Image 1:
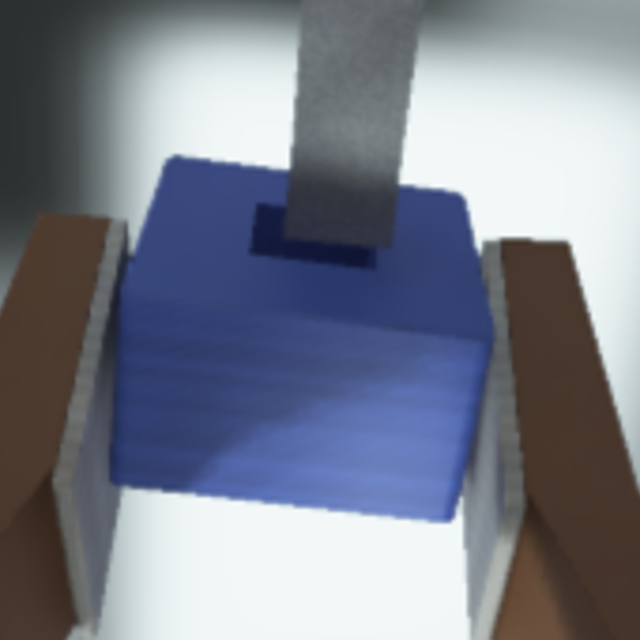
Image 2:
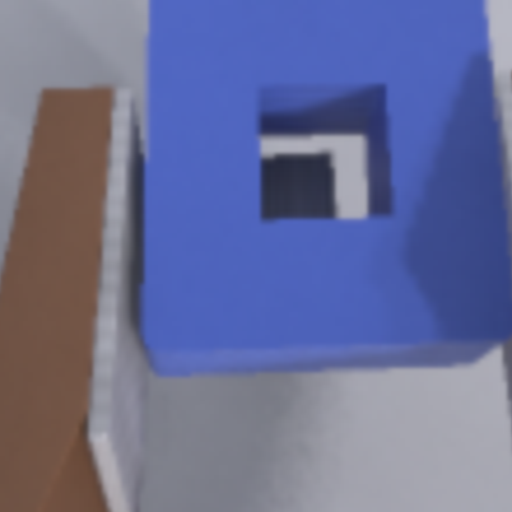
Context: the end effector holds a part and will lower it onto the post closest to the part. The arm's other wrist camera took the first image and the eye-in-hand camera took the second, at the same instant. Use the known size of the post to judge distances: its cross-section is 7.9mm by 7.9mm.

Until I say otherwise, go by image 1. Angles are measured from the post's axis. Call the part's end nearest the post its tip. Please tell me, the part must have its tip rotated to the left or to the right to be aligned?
To the left.
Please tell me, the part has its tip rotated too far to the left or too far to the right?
Too far to the right.
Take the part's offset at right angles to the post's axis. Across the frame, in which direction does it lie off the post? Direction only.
left
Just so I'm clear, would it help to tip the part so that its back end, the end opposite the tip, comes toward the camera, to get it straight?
No
